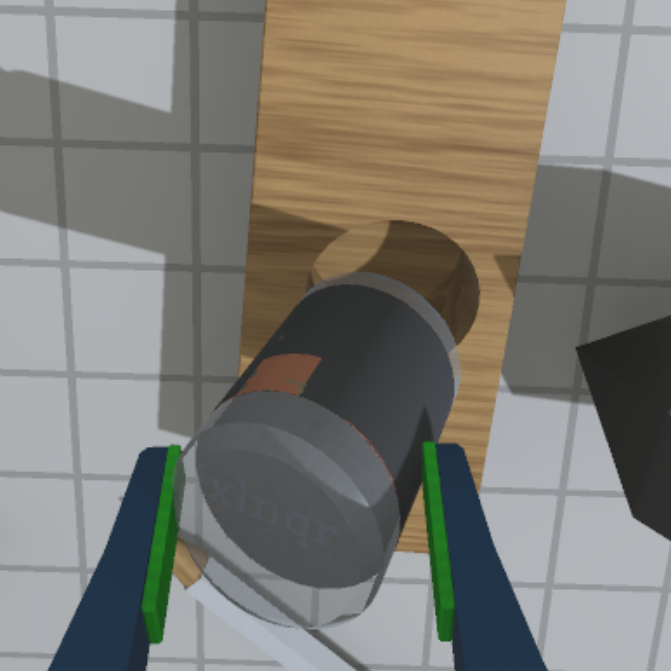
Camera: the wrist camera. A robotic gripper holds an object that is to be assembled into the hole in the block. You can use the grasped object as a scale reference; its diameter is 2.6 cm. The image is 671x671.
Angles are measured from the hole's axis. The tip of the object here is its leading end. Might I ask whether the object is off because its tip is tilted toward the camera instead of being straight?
No
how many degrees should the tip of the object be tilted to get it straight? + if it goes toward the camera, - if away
+6°
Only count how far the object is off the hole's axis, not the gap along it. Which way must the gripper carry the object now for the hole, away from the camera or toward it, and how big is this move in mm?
Toward the camera, 3.4 mm.
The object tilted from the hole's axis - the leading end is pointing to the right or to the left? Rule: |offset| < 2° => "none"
right
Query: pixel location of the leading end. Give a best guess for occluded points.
(377, 346)
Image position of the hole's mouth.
(392, 298)
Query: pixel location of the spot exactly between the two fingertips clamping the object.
(302, 459)
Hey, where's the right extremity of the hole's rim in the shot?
(479, 290)
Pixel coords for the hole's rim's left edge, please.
(305, 305)
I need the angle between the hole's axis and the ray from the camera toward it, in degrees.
34°
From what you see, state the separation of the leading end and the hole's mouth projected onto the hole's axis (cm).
0.68 cm
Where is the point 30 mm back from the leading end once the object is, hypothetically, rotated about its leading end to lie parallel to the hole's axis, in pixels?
(391, 509)
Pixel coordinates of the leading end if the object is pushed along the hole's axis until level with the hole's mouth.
(375, 318)
